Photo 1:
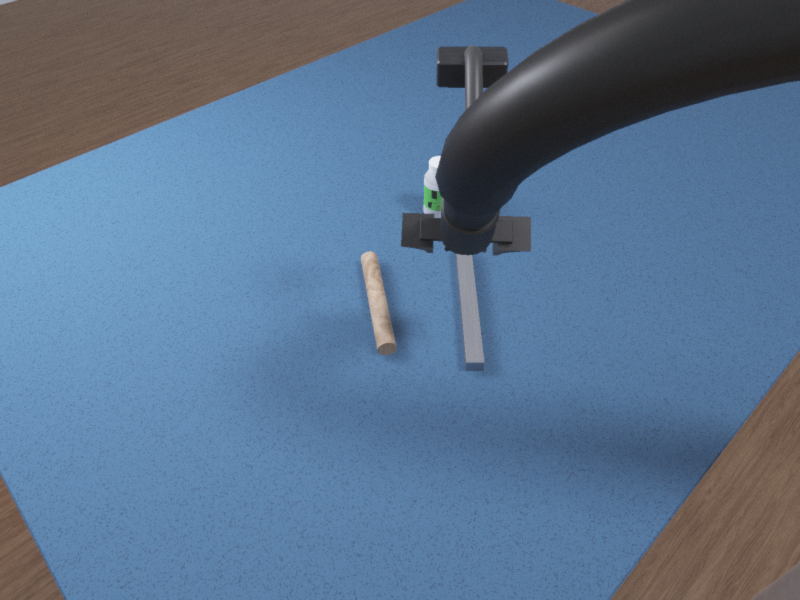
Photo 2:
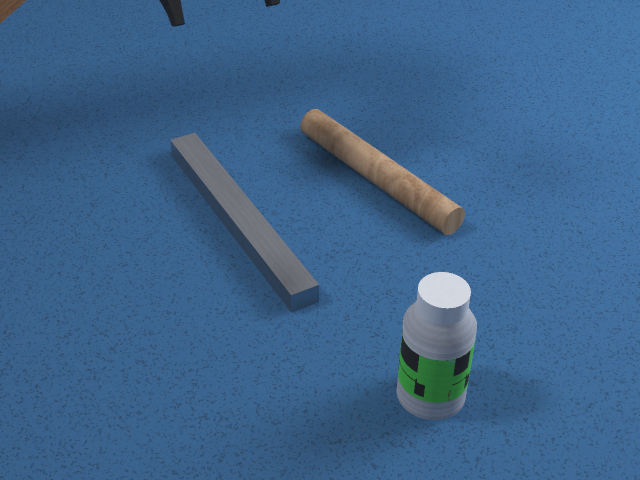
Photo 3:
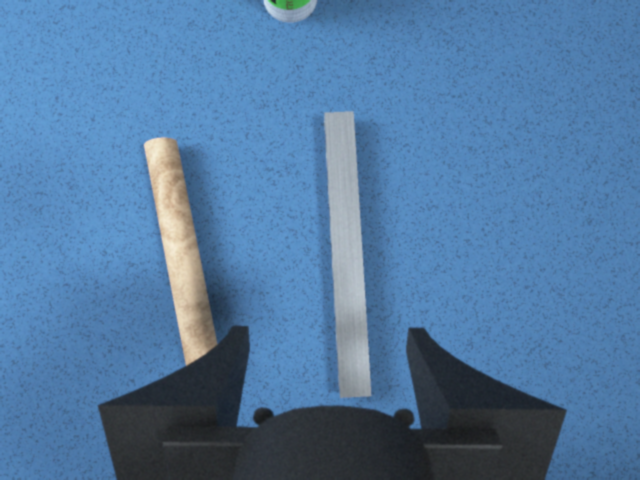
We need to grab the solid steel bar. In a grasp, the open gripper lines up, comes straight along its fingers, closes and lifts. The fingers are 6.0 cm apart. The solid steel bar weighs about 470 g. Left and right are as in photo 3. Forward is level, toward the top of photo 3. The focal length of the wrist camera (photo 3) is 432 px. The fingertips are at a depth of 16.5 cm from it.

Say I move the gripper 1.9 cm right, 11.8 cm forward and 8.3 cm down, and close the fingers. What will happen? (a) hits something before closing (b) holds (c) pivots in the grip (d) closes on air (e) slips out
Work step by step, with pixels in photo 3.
Open fingertips: [305, 120] and [405, 121]
Their height above the table: 5.3 cm
Way in: clear.
Between the pads: nothing. They close 4.0 cm short of it.
Answer: d

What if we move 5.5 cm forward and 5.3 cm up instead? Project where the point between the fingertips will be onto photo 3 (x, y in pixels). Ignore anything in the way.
[332, 153]

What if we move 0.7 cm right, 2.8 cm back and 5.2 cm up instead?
[362, 474]
